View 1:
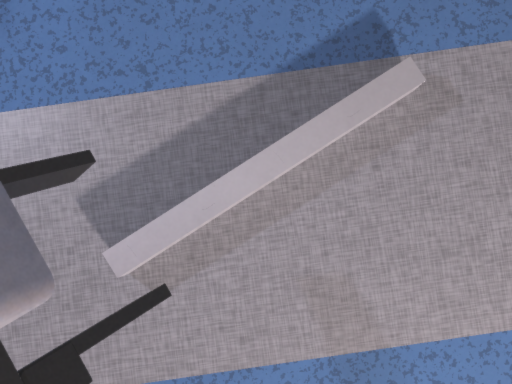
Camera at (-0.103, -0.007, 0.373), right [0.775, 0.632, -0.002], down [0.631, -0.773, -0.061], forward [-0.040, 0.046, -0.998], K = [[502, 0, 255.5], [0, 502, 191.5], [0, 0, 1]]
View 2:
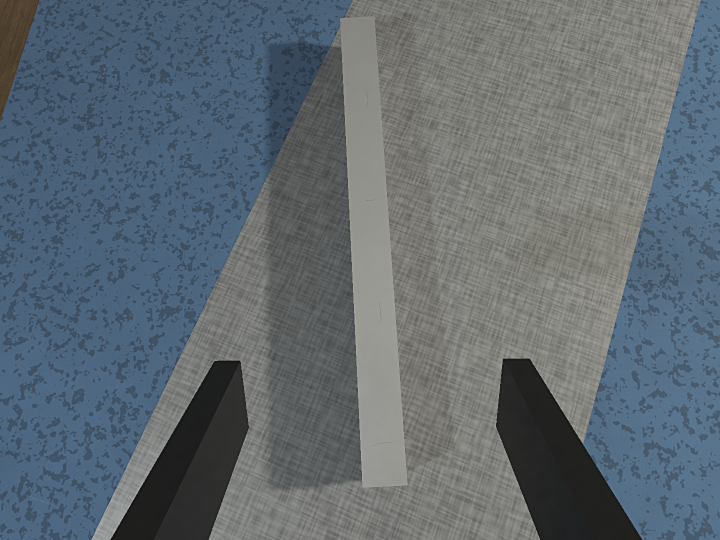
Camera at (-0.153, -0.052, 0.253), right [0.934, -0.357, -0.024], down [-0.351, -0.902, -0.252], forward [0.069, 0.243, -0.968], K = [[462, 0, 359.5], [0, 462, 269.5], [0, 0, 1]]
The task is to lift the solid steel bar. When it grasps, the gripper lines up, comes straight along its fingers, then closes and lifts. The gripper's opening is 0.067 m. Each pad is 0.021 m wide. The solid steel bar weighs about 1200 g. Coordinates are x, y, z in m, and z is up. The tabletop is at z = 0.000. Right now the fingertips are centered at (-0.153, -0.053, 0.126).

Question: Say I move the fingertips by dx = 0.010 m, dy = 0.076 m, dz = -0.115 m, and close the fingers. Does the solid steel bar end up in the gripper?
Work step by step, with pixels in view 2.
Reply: Open fingertips: (277, 251) and (399, 249)
Their height above the table: 0.010 m
Way in: clear.
The fingers overlap it by 0.030 m from their tips.
Width at the pads: 0.021 m
Once gripped, the pads press on it head-on.
Weight: about 1200 g
Center of mass: (369, 229)
The pads can hold that.
Answer: Yes

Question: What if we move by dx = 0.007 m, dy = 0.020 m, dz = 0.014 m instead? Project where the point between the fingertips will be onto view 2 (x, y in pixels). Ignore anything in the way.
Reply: (366, 302)

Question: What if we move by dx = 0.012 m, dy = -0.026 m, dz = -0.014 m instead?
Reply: (443, 465)

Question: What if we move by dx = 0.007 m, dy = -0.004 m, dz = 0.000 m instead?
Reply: (401, 397)

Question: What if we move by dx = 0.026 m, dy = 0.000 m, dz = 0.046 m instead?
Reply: (511, 335)
